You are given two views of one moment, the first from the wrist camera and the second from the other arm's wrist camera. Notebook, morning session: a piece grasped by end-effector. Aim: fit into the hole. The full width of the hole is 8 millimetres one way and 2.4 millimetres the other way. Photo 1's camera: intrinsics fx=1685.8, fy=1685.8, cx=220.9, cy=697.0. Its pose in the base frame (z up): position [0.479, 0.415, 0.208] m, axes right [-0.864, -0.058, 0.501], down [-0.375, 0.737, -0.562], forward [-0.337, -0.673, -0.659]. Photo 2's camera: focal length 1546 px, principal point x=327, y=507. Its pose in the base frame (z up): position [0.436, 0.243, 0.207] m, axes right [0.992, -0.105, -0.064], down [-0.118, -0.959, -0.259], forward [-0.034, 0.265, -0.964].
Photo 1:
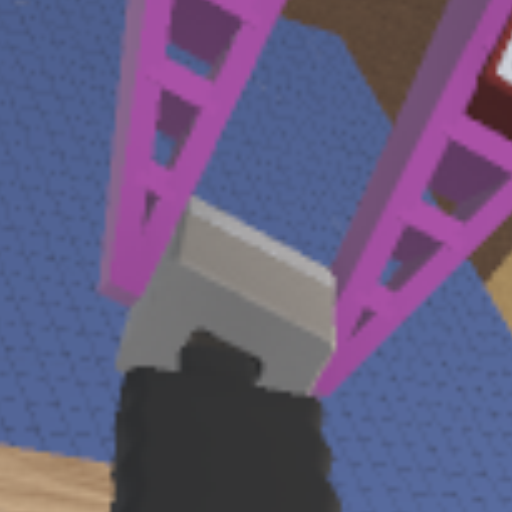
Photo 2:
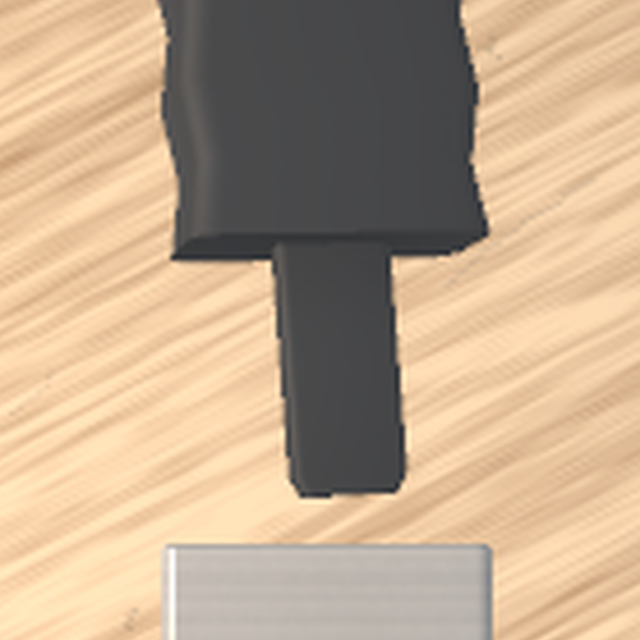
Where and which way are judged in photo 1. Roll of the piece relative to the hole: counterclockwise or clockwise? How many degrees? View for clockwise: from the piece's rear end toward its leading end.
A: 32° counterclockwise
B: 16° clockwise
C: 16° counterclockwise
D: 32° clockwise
C

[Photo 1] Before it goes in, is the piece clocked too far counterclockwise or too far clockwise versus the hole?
counterclockwise

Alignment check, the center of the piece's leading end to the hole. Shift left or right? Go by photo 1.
Right

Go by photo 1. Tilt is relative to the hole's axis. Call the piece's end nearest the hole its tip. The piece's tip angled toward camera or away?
toward

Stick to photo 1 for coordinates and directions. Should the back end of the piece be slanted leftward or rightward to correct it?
It should be slanted leftward.

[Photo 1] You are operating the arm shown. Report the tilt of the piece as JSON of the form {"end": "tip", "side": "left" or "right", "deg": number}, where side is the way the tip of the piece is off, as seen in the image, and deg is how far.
{"end": "tip", "side": "left", "deg": 4}

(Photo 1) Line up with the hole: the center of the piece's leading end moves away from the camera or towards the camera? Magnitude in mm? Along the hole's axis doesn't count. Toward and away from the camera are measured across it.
Away, 1 mm

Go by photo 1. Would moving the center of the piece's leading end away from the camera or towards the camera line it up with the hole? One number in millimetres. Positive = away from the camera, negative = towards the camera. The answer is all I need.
1

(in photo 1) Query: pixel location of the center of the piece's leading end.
x=215, y=355

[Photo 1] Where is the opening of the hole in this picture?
x=225, y=357

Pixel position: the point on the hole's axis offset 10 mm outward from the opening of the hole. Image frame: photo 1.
x=221, y=393

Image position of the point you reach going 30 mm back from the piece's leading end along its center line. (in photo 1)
x=222, y=488

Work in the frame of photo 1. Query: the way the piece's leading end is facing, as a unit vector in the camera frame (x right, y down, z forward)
[-0.03, -0.57, 0.82]

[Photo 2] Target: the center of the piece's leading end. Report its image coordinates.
x=349, y=495

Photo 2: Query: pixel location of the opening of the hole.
x=327, y=543

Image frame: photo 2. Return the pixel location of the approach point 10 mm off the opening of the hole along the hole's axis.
x=327, y=389

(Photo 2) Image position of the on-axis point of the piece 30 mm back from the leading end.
x=314, y=34

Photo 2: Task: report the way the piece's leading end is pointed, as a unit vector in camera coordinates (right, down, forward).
[0.08, 1.00, -0.03]

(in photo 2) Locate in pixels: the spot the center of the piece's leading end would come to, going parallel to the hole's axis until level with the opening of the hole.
x=349, y=543

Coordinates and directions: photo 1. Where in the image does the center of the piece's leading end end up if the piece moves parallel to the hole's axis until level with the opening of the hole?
x=216, y=345

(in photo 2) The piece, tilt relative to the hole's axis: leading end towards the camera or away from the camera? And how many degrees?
0°
